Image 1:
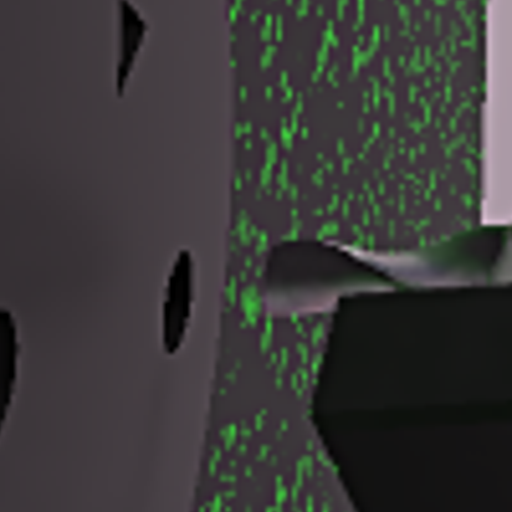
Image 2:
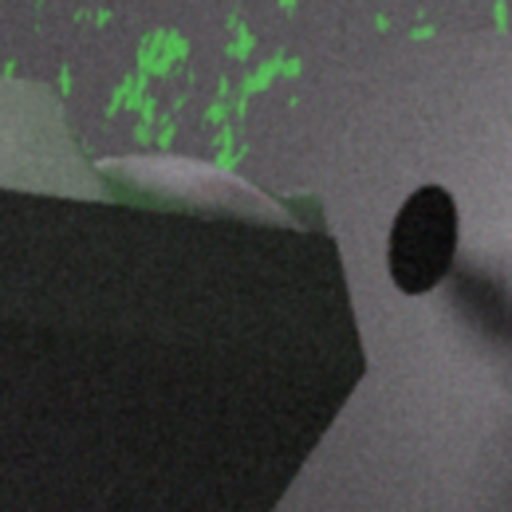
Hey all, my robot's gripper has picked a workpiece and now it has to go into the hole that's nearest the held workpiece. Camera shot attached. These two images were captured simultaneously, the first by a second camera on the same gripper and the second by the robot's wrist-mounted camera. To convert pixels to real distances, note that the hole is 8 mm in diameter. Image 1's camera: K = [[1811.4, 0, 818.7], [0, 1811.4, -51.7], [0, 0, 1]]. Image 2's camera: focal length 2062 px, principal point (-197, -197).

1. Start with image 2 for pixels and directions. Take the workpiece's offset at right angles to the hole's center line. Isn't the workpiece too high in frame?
No

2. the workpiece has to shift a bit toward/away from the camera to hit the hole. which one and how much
toward, 2.4 mm

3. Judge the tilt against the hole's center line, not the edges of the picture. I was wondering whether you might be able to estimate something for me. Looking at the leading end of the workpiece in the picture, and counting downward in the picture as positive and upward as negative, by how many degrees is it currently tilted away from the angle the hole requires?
-9°

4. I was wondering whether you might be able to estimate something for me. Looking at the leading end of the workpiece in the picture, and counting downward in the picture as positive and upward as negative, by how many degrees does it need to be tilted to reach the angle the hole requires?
+9°

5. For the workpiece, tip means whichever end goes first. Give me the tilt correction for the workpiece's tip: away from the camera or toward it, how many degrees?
Away from the camera, 9°
